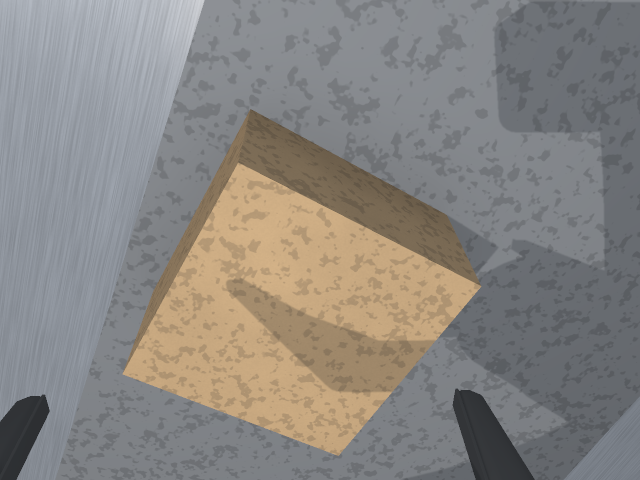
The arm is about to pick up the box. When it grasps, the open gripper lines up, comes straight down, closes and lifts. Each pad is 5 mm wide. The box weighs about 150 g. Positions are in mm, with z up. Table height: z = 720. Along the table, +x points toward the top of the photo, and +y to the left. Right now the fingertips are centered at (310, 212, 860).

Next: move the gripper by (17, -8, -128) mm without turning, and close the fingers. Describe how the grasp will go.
It slips out as the fingers close.

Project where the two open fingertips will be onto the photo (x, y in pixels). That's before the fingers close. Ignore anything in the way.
(177, 131) and (403, 132)

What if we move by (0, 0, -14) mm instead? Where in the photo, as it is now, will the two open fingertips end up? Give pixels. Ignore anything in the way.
(69, 359) and (440, 355)

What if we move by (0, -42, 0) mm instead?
(240, 397) and (637, 392)

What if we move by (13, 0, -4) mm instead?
(40, 345) and (456, 341)

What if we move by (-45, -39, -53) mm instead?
(255, 382) and (517, 378)

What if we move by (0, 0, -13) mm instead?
(67, 363) and (441, 358)
